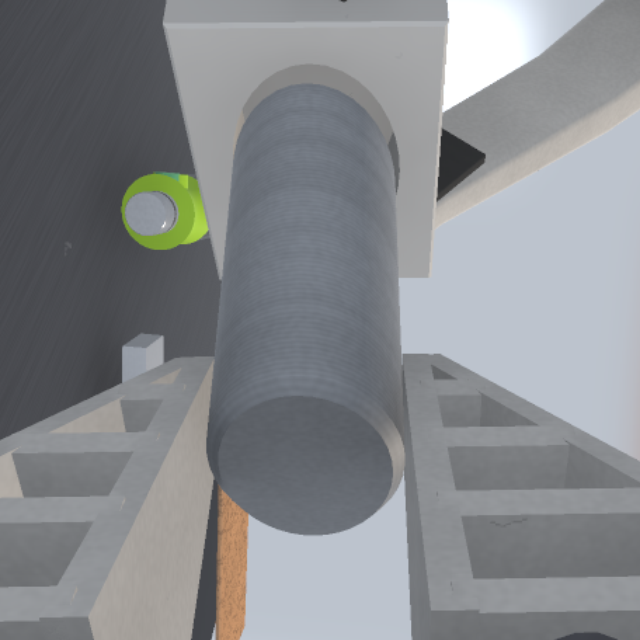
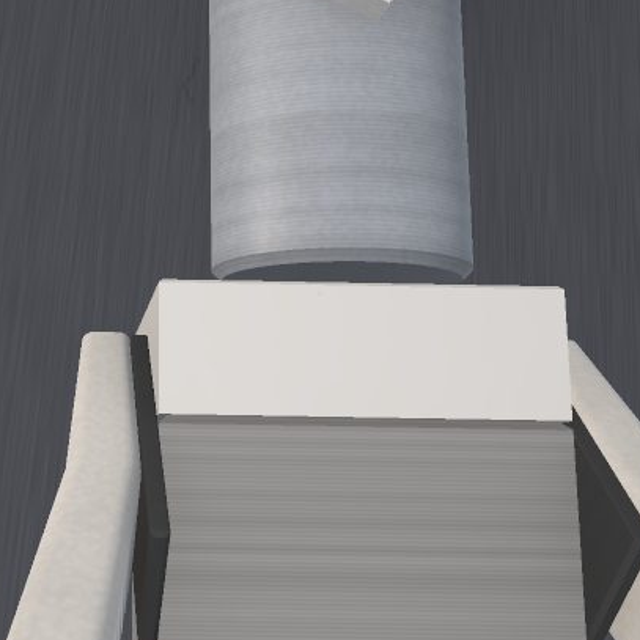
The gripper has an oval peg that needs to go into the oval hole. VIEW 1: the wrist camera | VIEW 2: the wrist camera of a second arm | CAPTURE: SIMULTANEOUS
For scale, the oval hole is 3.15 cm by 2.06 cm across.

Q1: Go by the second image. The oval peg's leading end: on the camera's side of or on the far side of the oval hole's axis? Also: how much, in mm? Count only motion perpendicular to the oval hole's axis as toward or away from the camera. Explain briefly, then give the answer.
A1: The second image: leading end at x=341, y=280, oval hole at x=322, y=314
The first image: leading end at x=315, y=181, oval hole at x=317, y=171
Let g be the gap along the axis, d the offset away from the second image's camera, and s the offset to the right in the second image
s ≈ 2.2 mm
In the second image it looks 3.9 mm out along the axis: 0.98 g - 0.22 d = 3.9
In the first image it looks -0.2 mm across the axis (right is positive): -0.98 d + 0.19 s = -0.2
Solving: g = 4.1 mm, d = 0.6 mm
=> Far side, 0.6 mm
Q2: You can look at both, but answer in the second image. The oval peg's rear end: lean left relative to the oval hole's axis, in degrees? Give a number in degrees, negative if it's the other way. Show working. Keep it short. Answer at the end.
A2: Leading end at x=341, y=280
30 mm back along its center line: x=334, y=39
If it were straight, that would be at x=334, y=39
The difference has a component of 0.0 px right
At about 8.6 px/mm, that's 0.0 / 8.6 = 0.0 mm
Its rear end leans asin(0.0 / 30) = 0° that way
=> 0
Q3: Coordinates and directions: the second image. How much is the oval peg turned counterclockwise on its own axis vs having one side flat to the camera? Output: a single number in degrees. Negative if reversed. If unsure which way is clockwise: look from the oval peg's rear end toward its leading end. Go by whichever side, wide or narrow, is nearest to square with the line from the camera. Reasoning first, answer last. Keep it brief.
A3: Across its leading end, its midline runs from x=224, y=278 to x=458, y=283
Square to the camera, that would run from x=223, y=286 to x=466, y=274
So it's rolled about 16° counterclockwise
=> +16
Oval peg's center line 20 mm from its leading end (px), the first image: x=311, y=312
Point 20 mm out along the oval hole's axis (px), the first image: x=313, y=296
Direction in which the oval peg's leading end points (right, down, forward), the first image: [-0.02, -0.84, 0.53]
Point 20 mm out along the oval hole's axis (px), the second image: x=318, y=150
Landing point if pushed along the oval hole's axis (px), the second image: x=342, y=315
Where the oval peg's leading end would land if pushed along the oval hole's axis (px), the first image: x=315, y=157
